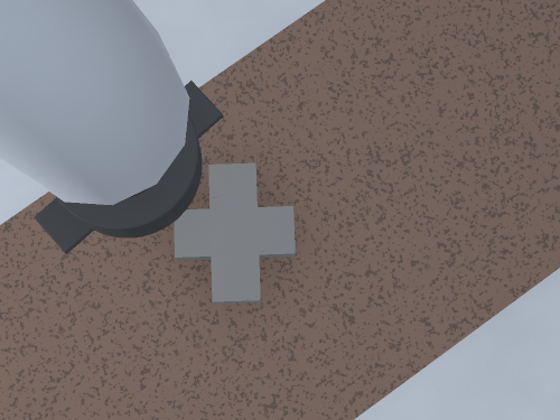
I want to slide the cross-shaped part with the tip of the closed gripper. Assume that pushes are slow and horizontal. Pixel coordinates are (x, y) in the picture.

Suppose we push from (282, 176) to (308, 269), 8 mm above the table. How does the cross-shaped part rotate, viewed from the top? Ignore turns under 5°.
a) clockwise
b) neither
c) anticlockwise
a
